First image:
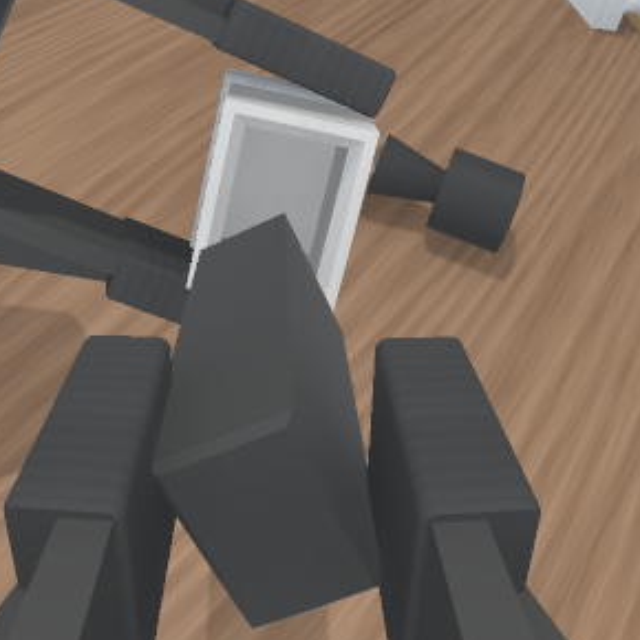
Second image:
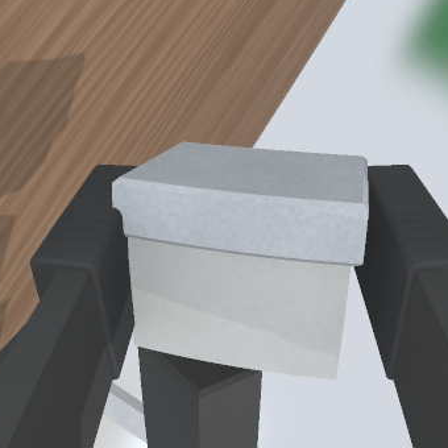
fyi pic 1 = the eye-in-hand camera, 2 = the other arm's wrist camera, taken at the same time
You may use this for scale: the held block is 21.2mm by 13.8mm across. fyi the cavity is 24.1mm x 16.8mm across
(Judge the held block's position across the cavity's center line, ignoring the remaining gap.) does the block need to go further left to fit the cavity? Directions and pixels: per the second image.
no
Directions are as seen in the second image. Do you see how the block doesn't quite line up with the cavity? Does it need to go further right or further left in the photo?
It needs to go further right.
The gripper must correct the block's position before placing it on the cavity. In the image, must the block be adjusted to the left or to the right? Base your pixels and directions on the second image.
To the right
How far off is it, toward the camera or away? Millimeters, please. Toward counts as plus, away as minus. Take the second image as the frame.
-3.4 mm
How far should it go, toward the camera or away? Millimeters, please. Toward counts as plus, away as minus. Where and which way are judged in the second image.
+3.4 mm
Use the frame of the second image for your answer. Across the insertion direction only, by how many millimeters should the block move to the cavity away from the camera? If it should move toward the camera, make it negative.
-3.4 mm
